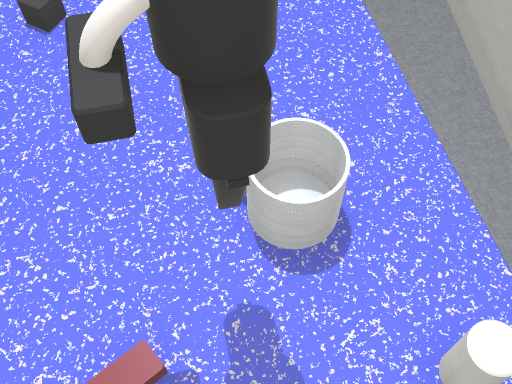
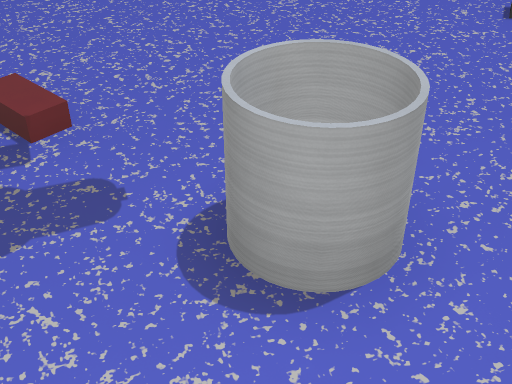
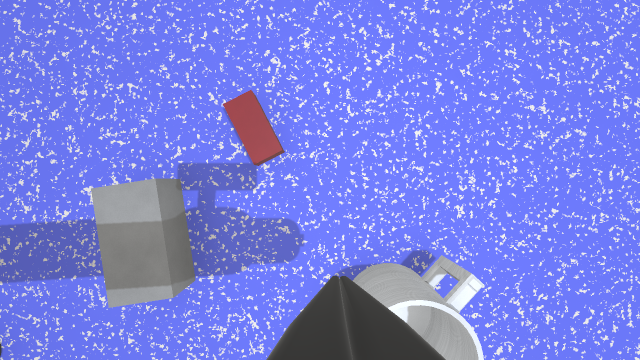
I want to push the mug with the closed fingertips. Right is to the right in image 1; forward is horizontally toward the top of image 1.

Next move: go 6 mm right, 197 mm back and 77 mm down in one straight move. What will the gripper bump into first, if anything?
Nothing
